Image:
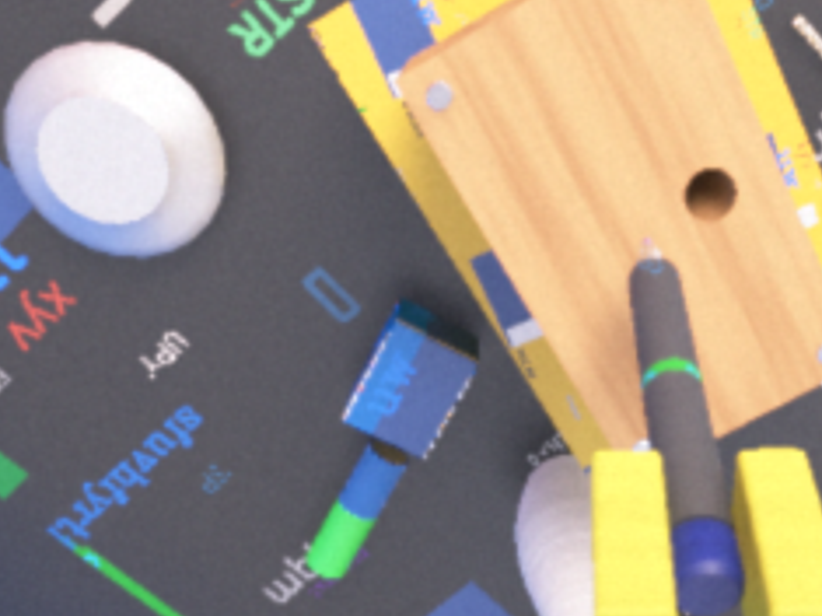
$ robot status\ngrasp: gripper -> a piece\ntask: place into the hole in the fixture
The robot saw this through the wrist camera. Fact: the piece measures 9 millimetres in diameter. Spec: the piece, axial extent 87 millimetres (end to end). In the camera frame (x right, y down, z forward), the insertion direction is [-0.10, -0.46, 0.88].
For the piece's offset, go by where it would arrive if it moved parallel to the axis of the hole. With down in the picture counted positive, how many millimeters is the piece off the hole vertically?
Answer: 7.3 mm

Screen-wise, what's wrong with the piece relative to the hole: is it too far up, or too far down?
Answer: It's too far down on the screen.

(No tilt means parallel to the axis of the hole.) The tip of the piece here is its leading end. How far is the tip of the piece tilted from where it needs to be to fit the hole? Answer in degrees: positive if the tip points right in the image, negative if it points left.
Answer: +3°

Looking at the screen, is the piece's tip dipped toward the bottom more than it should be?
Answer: No

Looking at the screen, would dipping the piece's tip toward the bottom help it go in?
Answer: Yes
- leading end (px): (646, 239)
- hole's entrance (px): (710, 195)
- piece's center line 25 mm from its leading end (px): (659, 310)
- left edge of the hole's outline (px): (683, 195)
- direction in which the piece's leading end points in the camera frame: [-0.05, -0.64, 0.77]
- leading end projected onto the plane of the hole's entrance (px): (645, 237)
